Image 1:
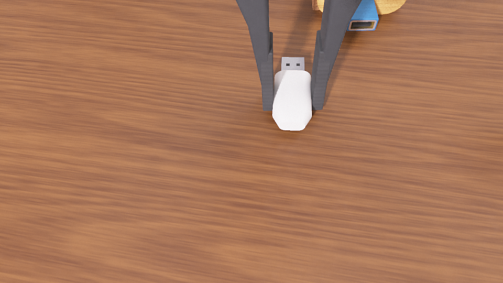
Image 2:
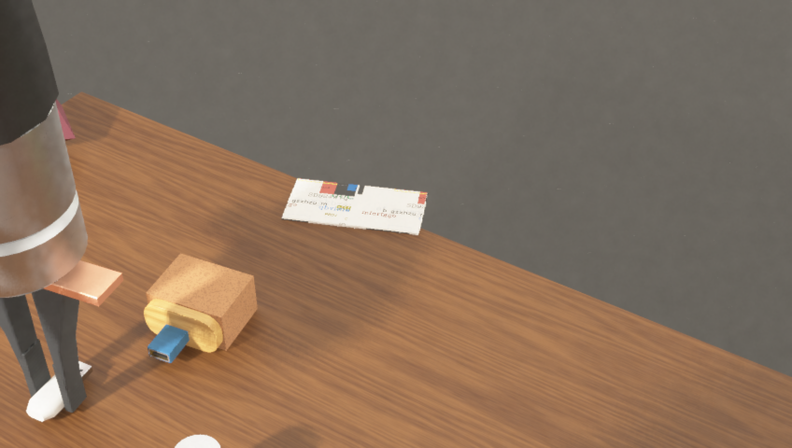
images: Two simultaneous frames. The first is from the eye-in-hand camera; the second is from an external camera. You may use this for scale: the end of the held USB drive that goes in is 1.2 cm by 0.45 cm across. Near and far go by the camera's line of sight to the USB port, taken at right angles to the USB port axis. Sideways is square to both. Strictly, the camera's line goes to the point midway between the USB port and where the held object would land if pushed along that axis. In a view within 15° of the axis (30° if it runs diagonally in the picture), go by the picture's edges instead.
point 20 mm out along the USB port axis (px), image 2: x=140, y=378
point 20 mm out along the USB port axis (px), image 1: x=367, y=51
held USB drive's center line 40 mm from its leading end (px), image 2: x=38, y=411
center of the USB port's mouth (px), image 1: x=362, y=25
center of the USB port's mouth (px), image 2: x=159, y=355
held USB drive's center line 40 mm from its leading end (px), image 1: x=291, y=120
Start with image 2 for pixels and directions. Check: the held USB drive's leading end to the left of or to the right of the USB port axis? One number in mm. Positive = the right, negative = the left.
-30.0
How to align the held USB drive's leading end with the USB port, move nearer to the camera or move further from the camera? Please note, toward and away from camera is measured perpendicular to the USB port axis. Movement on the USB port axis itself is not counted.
nearer
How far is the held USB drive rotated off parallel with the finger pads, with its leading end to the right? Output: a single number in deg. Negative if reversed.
3
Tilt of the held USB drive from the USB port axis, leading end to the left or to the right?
right
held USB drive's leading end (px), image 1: x=292, y=60
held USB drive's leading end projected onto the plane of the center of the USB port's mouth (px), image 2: x=105, y=340
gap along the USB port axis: 21.5 mm
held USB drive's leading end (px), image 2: x=84, y=365
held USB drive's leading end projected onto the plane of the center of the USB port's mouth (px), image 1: x=291, y=32
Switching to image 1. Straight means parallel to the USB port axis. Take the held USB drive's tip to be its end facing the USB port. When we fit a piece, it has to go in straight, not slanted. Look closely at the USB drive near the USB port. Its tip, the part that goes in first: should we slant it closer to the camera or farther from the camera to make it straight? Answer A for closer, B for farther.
A
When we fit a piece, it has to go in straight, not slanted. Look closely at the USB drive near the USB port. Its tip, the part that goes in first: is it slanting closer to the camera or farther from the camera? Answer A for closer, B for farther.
B
